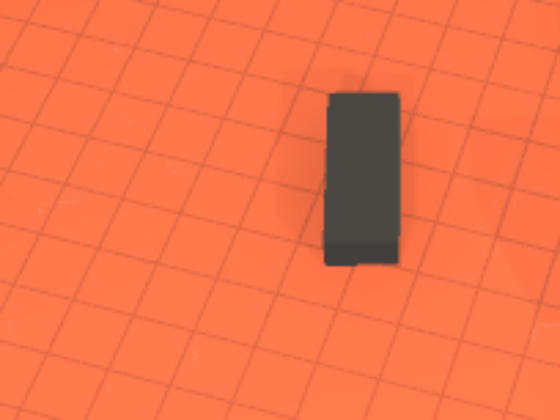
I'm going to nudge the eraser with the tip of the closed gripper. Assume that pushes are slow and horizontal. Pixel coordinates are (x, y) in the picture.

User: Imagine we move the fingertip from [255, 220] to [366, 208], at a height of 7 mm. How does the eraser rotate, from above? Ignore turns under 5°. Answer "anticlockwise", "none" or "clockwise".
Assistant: anticlockwise
